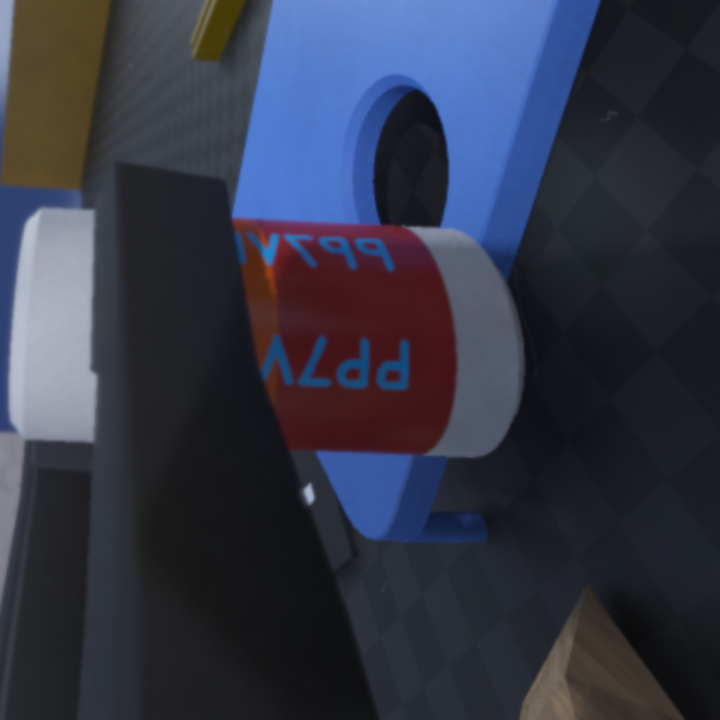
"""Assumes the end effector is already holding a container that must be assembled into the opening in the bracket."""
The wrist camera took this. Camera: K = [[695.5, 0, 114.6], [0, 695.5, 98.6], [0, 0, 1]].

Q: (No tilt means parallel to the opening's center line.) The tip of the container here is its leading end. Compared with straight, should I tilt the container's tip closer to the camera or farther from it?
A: Farther from the camera.
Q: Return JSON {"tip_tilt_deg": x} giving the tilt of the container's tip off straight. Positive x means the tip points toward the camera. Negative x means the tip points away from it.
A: {"tip_tilt_deg": 6.4}
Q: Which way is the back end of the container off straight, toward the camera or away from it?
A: Away from the camera, by 6.4°.
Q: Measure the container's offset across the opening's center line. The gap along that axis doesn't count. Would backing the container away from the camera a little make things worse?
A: No
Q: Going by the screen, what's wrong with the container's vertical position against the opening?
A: It's low
